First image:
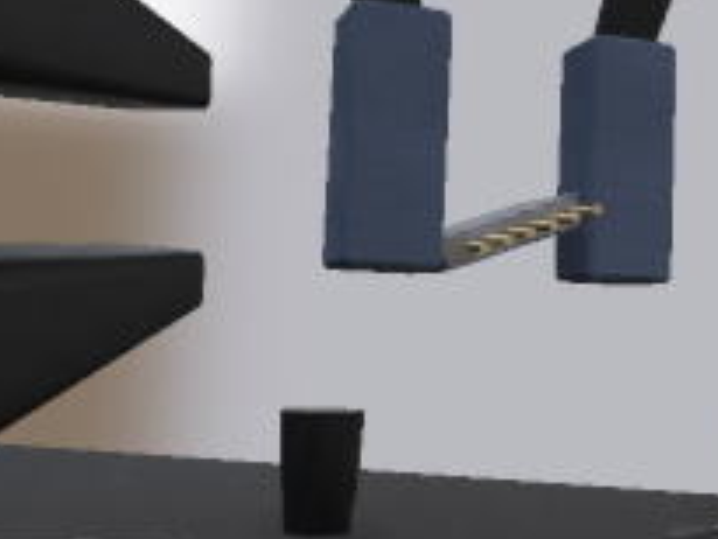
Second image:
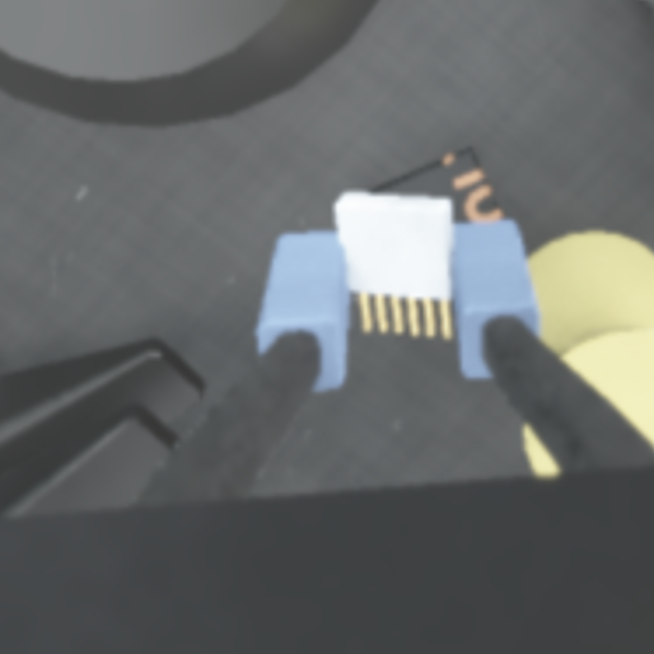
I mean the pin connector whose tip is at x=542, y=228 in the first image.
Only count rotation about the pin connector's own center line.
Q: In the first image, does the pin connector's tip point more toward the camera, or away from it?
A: toward
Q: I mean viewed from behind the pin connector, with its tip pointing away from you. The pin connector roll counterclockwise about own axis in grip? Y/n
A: no
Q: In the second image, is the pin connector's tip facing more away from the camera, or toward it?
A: away
